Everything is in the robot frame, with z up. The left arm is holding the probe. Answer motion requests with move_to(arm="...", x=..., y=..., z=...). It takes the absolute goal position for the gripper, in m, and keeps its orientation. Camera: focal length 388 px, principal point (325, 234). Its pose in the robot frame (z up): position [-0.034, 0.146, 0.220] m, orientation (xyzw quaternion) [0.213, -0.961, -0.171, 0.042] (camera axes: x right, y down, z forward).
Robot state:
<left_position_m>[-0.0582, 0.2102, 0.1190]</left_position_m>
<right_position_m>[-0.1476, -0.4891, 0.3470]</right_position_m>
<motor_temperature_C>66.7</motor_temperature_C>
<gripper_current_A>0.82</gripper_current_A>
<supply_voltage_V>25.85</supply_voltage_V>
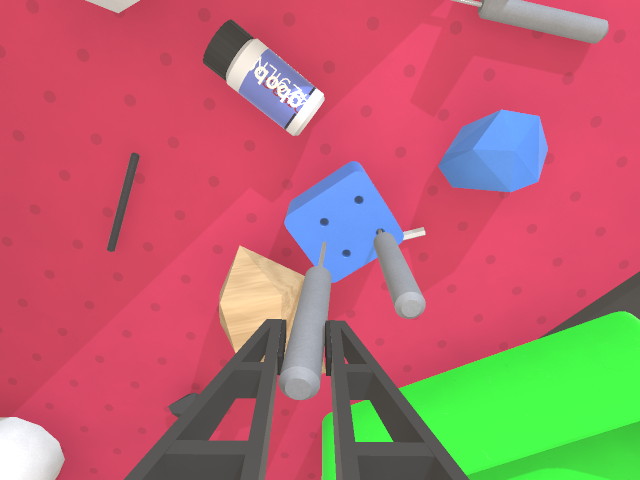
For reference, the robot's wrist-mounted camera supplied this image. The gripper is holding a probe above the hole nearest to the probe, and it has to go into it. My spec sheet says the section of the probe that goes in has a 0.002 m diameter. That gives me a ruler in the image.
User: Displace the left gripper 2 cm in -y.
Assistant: move_to(arm="left", x=-0.0582, y=0.1902, z=0.1190)
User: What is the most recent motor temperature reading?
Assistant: 66.7 C
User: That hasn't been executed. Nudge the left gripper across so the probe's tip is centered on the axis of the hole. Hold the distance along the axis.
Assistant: move_to(arm="left", x=-0.0552, y=0.2046, z=0.1190)
